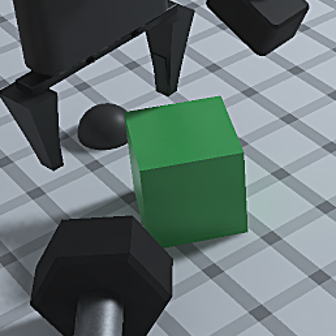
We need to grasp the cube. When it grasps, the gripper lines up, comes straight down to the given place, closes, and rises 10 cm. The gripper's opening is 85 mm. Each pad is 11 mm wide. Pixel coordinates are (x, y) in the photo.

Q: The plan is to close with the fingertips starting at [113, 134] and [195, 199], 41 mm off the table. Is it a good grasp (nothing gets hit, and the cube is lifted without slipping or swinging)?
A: Yes.
